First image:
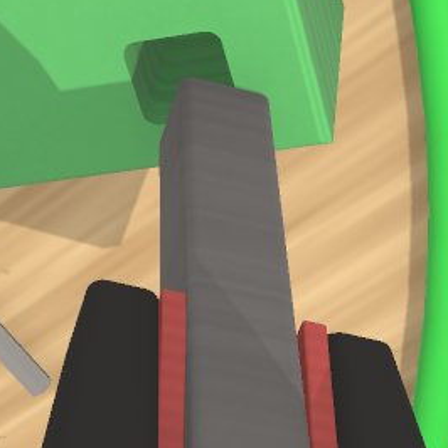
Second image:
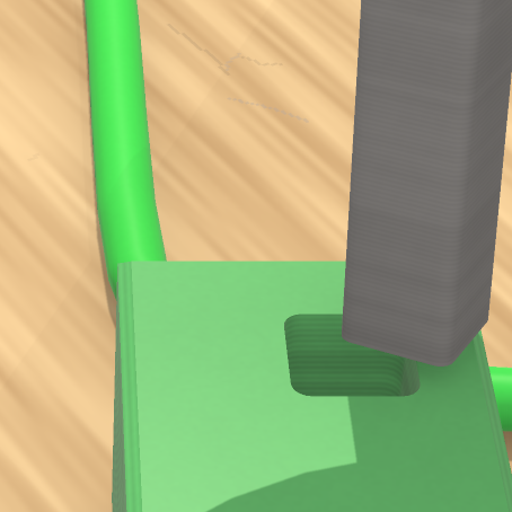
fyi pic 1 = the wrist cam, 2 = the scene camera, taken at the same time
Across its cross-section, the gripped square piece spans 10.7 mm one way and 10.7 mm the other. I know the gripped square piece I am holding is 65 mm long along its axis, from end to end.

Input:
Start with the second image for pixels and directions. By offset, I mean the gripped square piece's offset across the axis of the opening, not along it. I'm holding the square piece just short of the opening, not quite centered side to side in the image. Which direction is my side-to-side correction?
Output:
Leftward.
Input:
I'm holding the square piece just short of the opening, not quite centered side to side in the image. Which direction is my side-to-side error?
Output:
Rightward.
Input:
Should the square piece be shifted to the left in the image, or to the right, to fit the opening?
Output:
It should be shifted to the left.
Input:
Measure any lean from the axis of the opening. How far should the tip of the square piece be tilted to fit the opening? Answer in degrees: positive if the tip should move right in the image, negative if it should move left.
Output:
-2.2°
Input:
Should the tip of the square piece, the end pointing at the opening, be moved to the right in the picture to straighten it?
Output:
No
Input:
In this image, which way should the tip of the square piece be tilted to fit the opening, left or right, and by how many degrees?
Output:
Left, 2.2 degrees
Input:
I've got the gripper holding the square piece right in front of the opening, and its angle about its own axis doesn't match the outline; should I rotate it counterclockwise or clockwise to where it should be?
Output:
Rotate it 30.3° counterclockwise.
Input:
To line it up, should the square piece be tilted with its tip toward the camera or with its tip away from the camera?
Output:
Tilt it 8.3° with its tip away from the camera.
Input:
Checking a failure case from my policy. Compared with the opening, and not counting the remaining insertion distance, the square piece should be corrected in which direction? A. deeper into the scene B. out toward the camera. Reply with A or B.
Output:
B
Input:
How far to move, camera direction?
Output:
3 mm toward the camera.
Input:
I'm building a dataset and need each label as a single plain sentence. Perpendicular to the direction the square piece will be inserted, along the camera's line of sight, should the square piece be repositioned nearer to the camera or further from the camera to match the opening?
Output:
It should be repositioned nearer to the camera.
